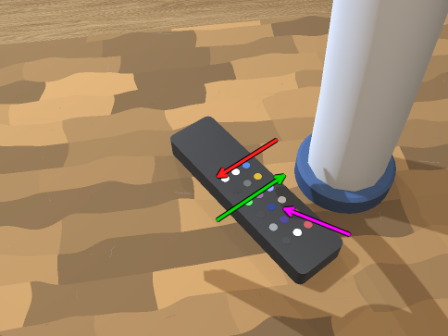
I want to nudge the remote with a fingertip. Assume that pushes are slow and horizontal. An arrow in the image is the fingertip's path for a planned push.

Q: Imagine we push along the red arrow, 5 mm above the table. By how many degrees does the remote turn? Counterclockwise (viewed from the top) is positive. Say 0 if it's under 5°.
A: 23

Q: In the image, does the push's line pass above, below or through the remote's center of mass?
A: Above it

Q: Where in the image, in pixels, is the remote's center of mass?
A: (249, 192)
